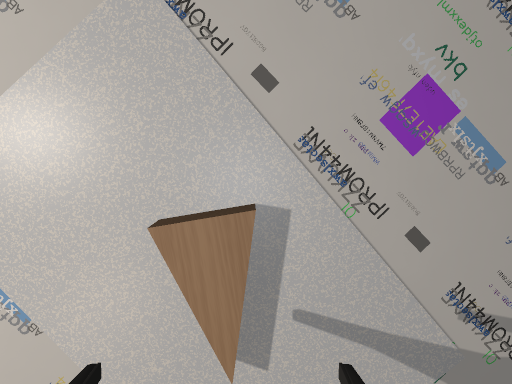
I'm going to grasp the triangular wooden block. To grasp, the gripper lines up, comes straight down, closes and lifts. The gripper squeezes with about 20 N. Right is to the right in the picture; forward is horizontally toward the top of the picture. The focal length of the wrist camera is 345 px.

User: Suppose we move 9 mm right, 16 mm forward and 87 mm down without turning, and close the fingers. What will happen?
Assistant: A finger hits the triangular wooden block on the way in.
